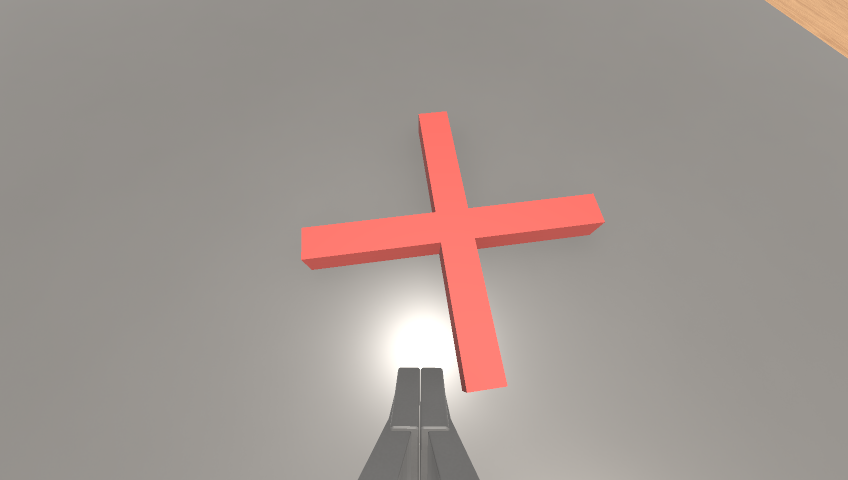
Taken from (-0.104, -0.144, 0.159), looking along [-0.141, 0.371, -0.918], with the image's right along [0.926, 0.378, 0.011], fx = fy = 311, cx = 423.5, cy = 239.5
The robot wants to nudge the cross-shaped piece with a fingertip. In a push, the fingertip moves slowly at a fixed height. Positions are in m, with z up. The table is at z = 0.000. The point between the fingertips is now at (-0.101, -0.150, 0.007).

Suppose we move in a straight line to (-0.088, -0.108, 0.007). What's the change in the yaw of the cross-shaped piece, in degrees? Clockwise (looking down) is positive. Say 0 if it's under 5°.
-17

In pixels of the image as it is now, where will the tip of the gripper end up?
(478, 313)

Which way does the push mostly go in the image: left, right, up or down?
up

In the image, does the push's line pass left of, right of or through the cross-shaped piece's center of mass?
Right of it
